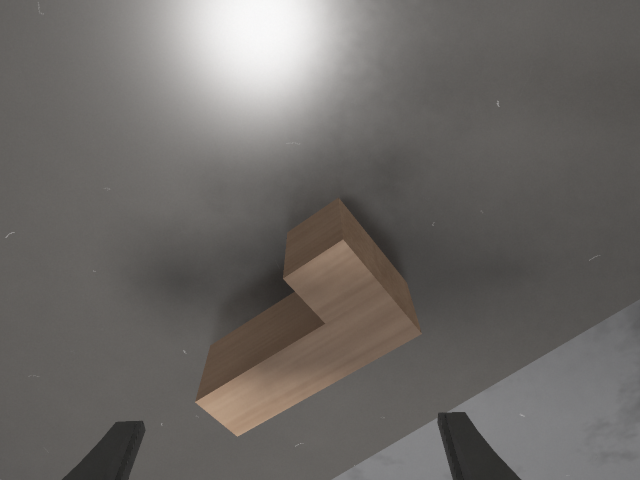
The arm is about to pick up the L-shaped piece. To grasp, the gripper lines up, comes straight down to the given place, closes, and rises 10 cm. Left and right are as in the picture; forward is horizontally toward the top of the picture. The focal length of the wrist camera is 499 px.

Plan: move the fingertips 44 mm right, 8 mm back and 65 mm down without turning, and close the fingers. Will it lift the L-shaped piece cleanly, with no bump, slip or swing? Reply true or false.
false

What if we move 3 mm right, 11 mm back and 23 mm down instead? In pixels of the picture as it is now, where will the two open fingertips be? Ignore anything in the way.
(180, 392) and (429, 385)
